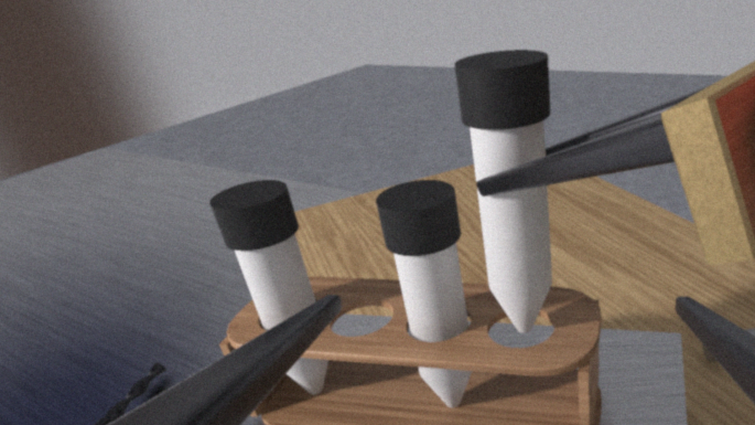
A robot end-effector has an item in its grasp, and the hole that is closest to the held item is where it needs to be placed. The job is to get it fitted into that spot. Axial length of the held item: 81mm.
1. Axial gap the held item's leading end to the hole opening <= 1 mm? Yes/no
Yes

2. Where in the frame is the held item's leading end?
(524, 328)

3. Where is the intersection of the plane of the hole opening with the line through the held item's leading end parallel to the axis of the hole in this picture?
(524, 328)

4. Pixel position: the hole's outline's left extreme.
(487, 329)

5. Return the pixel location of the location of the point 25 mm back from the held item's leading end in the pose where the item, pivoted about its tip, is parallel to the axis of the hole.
(518, 259)

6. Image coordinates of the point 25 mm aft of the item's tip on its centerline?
(518, 259)

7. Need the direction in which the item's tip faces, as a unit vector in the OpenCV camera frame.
[0.09, 0.86, 0.51]

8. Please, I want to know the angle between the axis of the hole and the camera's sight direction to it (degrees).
54.0

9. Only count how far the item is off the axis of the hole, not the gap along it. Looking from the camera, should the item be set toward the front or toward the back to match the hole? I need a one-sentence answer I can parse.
It should be set toward the back.

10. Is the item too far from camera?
No

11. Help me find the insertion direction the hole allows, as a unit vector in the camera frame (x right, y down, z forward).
[0.09, 0.86, 0.51]

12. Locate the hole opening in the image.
(520, 326)
